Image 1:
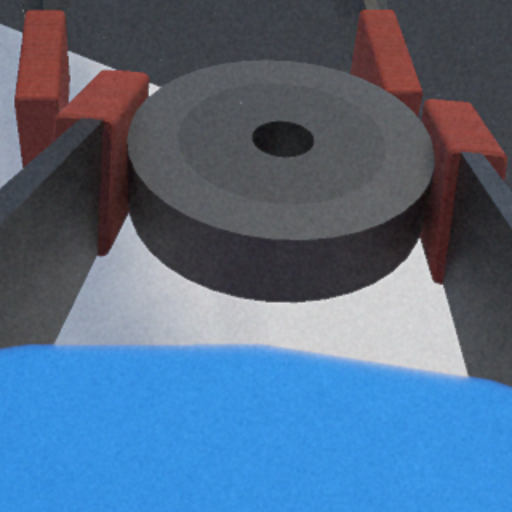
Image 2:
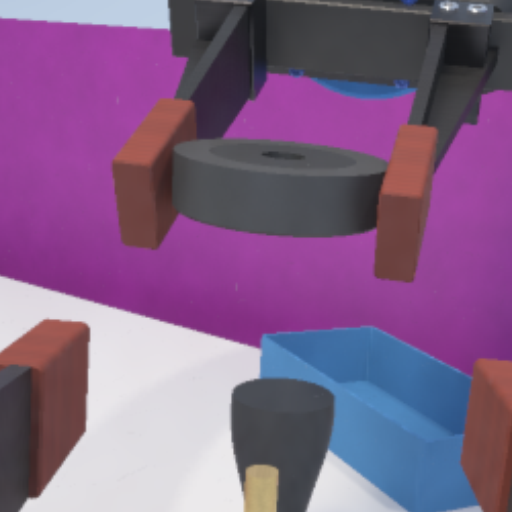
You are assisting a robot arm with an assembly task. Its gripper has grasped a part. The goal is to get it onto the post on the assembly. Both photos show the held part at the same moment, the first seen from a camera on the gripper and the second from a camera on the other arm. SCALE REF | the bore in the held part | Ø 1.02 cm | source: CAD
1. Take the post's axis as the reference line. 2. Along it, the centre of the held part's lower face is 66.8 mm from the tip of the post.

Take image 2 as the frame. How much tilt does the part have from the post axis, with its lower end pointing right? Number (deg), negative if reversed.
0

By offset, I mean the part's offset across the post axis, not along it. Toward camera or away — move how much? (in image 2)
1.6 mm away from the camera.

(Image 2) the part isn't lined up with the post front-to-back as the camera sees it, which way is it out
forward, toward the camera

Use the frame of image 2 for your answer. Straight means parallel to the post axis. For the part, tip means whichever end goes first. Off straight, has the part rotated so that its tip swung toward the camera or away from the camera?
Away from the camera

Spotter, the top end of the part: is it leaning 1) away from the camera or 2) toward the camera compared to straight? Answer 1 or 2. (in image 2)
2

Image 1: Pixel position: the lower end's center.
[277, 201]

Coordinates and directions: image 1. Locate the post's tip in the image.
[252, 446]

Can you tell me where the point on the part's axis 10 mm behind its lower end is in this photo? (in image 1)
[281, 154]

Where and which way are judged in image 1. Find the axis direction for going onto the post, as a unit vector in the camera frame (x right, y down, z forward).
[-0.12, 0.80, 0.59]

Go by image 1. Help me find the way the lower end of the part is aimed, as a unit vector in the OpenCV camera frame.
[-0.10, 0.83, 0.55]

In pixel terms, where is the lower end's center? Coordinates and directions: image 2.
[279, 212]

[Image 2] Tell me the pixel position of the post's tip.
[262, 471]

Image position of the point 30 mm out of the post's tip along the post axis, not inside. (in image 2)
[269, 360]

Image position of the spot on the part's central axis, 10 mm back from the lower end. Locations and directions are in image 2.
[282, 169]

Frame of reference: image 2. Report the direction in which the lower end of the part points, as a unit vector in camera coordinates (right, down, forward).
[-0.09, 0.93, 0.36]

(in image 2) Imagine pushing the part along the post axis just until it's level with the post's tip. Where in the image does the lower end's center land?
[263, 474]

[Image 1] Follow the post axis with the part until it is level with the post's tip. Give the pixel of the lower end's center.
[250, 439]

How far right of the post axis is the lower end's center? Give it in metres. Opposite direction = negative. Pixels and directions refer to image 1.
-0.0006

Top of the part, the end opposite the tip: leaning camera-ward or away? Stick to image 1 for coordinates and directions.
Away

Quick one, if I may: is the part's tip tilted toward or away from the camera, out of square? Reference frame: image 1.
Toward
